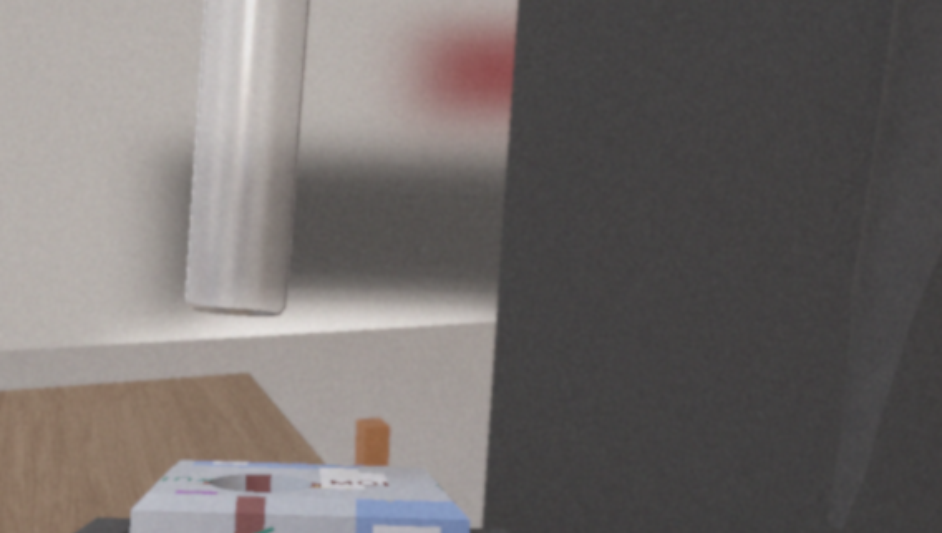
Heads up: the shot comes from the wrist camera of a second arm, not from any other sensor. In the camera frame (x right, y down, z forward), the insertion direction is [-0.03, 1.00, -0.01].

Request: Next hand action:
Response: Swing the gripped vial's tail end 2 deg left and 7 deg to the far side, pivoting on its leading end. Move the gripped vial 0.39 cm right and 0.53 cm to the far side. Then slide it straight in.
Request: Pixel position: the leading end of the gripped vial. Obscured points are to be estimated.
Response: (235, 311)
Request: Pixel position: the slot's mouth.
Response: (260, 482)
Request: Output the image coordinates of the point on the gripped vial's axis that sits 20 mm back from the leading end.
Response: (246, 155)
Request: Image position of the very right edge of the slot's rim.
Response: (311, 483)
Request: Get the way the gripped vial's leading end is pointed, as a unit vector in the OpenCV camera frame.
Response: [-0.08, 0.99, 0.10]
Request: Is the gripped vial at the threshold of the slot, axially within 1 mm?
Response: No
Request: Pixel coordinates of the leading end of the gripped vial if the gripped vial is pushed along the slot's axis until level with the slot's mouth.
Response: (230, 489)
